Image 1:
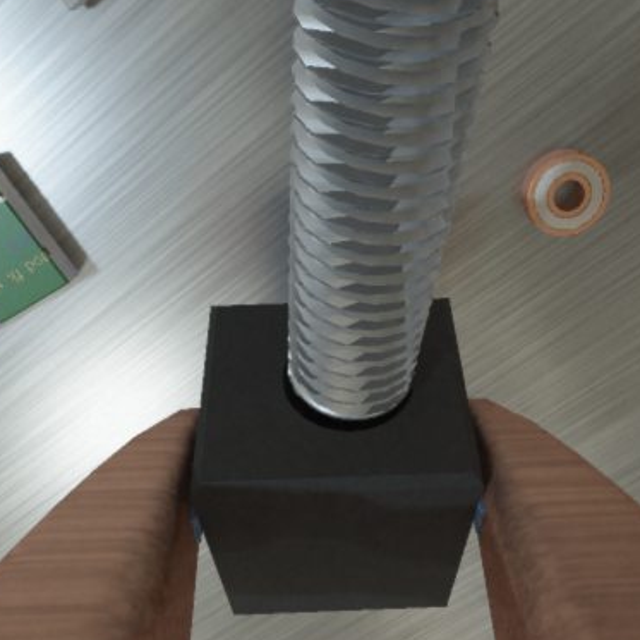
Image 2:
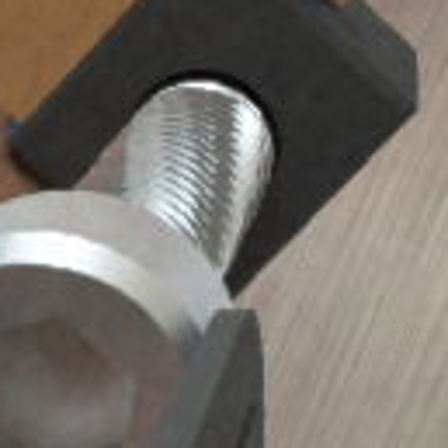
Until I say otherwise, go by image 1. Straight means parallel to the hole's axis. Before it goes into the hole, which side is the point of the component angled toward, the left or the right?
It's angled toward the left.
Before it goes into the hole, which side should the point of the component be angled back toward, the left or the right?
It should be angled back toward the right.
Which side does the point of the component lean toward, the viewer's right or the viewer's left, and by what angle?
The viewer's left, 4°
